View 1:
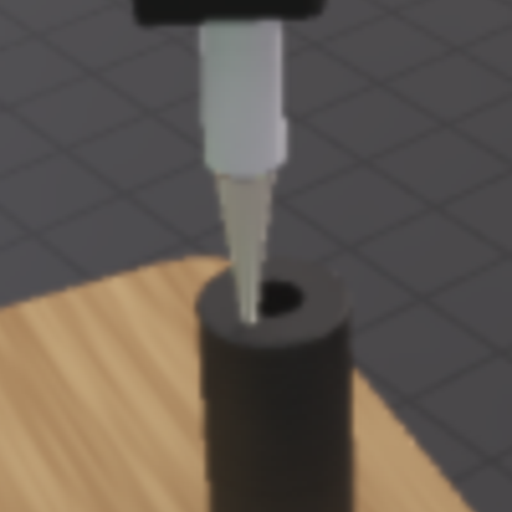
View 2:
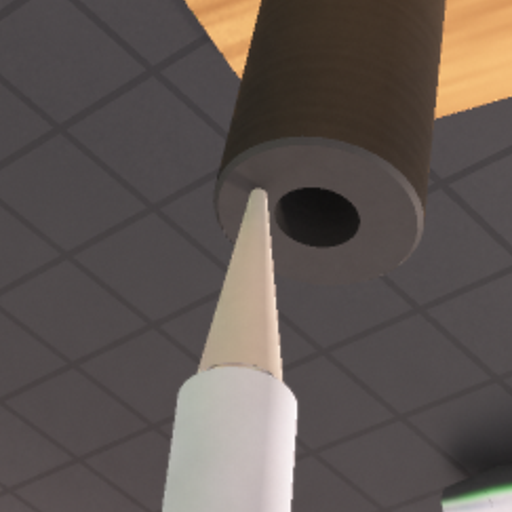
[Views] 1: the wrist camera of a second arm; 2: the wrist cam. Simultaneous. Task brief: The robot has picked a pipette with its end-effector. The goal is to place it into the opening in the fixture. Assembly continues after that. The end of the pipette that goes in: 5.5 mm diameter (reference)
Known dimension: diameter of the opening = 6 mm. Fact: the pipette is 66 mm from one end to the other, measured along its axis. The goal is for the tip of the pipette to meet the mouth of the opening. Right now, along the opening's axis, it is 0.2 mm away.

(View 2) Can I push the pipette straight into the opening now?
Not yet. Tilt the pipette's rear end 5° left, pivoting on its leading end. Shift the pipette 0.4 cm right and 0.1 cm farther from the camera. Then slide it straight in.
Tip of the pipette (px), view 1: (248, 321)
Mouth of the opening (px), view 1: (272, 298)
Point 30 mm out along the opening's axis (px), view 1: (260, 23)
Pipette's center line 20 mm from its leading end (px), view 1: (243, 130)
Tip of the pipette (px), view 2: (258, 194)
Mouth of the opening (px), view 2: (316, 217)
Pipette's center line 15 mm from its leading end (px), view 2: (240, 373)
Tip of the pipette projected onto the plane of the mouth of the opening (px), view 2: (259, 192)
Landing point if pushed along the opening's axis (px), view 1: (249, 322)
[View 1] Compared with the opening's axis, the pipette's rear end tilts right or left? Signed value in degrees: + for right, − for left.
1
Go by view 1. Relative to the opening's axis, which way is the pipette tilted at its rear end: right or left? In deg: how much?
1° right
